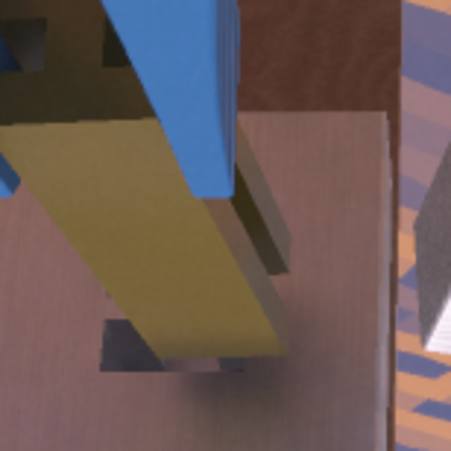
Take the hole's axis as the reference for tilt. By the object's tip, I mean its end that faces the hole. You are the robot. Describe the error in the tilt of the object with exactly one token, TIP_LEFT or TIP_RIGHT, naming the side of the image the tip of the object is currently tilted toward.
TIP_RIGHT
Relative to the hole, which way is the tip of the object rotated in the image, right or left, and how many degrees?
Right, 7 degrees
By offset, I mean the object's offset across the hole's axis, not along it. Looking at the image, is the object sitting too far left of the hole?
No
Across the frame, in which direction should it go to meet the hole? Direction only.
left
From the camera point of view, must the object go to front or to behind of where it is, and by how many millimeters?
To behind, 4 mm
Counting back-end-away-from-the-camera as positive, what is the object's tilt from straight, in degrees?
-4 degrees
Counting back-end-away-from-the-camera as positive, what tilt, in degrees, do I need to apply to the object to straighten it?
4 degrees
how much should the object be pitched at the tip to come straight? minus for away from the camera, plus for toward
+4°
